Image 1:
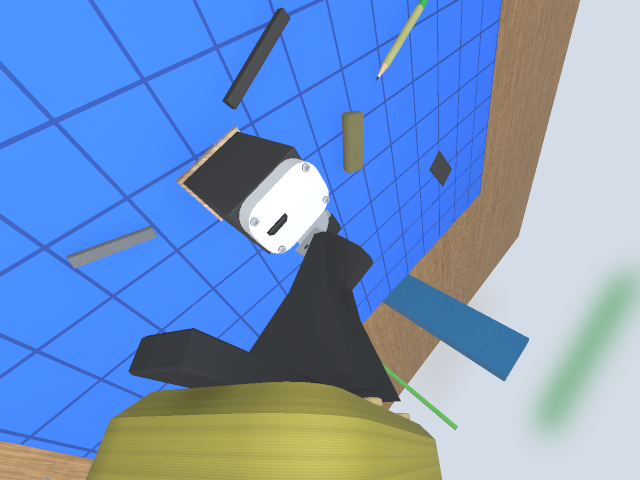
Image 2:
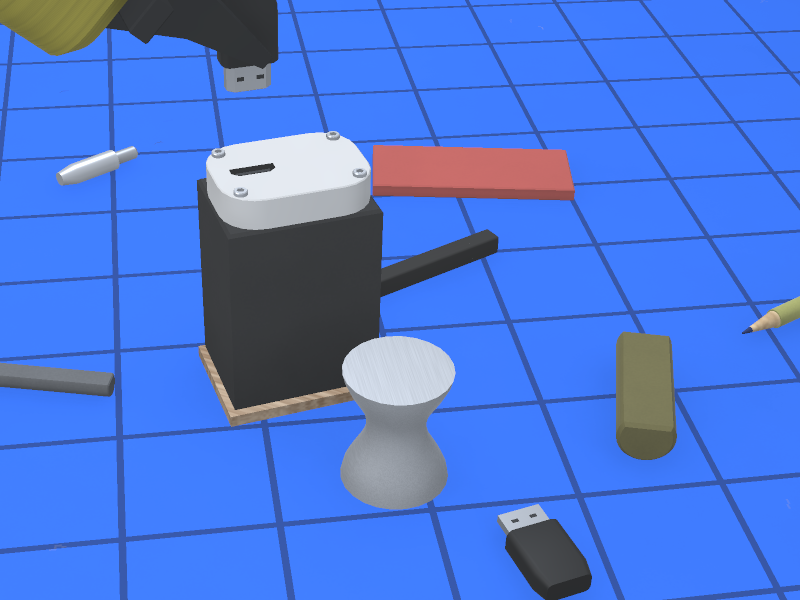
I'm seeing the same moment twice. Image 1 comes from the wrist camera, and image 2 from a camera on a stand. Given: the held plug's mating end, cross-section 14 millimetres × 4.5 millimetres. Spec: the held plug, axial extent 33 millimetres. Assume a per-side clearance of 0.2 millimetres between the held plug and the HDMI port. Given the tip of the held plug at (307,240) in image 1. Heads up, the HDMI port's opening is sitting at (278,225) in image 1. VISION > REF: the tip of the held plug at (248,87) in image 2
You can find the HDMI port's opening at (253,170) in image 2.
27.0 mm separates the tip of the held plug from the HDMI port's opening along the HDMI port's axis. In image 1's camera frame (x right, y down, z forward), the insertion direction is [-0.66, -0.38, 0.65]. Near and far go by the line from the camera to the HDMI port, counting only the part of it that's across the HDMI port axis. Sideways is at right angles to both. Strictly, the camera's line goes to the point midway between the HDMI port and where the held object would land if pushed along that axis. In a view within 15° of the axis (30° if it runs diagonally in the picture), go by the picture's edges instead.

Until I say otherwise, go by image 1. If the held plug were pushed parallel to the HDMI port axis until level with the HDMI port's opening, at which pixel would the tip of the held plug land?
(275,221)
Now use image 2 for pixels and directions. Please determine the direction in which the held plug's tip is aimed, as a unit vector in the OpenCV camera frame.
[-0.04, 0.82, 0.57]
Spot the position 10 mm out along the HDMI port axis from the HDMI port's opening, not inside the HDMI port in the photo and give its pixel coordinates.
(252,141)
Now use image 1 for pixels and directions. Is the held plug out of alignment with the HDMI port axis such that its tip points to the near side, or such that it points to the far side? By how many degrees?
0.0 degrees
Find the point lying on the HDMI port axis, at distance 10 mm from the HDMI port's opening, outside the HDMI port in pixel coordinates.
(289,231)
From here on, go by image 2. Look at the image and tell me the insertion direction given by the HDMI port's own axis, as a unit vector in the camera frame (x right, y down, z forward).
[-0.04, 0.82, 0.57]
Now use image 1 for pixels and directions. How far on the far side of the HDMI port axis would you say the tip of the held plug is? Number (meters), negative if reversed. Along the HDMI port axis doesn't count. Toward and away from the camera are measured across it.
-0.0030
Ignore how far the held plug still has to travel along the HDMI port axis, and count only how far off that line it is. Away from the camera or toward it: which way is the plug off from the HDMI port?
toward
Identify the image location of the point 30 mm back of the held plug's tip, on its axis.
(354,269)
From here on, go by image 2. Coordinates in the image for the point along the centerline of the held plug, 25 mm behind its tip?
(246,10)
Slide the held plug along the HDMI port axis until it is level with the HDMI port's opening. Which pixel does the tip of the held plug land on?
(250,165)
